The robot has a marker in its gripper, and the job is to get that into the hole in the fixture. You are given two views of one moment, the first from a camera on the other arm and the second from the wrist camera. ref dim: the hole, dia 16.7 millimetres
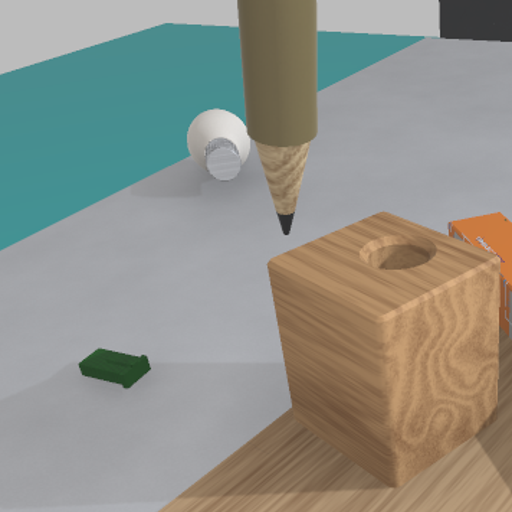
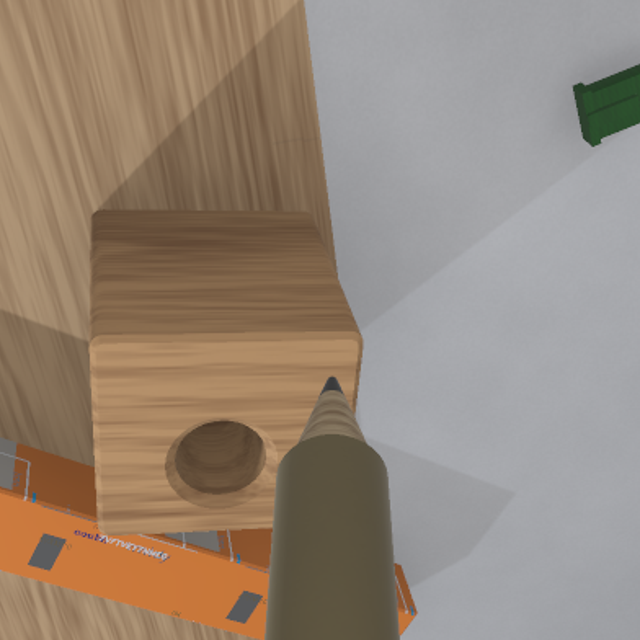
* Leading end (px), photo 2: (332, 380)
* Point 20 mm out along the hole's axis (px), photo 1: (393, 177)
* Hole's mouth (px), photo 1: (398, 251)
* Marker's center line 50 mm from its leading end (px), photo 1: (278, 27)
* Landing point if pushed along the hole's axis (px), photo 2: (323, 355)
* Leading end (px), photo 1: (286, 233)
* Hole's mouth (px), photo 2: (222, 464)

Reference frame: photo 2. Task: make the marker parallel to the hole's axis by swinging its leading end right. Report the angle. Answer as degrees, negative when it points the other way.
-10
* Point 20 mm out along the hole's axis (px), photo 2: (233, 535)

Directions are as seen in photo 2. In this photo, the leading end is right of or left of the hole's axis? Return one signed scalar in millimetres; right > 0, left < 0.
22.0

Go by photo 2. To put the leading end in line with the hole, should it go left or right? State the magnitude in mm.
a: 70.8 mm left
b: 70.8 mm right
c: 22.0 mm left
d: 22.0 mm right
c
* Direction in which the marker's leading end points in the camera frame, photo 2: [0.00, -0.56, 0.83]

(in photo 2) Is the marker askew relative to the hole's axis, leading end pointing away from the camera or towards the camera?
Away

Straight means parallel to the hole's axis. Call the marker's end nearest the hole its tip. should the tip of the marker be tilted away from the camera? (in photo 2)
no
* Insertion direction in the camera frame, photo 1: [0.06, 0.81, 0.59]
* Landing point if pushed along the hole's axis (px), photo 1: (290, 262)
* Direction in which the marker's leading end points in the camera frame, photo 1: [-0.06, 0.72, 0.69]

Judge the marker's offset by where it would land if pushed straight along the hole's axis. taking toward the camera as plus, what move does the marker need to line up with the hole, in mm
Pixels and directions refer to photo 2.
-17.7 mm

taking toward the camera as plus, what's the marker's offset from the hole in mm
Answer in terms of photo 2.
+17.7 mm
